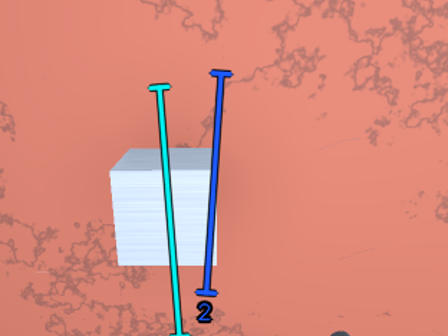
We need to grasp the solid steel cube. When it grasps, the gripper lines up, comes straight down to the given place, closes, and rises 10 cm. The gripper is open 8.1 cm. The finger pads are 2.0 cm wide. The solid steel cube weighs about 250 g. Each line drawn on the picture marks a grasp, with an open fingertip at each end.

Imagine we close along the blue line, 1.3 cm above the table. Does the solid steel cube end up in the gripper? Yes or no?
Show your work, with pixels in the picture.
Open fingertips: (206, 292) and (221, 73)
Way in: clear.
The fingers overlap it by 1.8 cm from their tips.
Width at the pads: 3.1 cm
Once gripped, the pads press on it head-on.
Weight: about 250 g
Center of mass: (169, 202), 1.3 cm horizontally from the middle of where it's gripped
The pads can hold that.
Answer: Yes
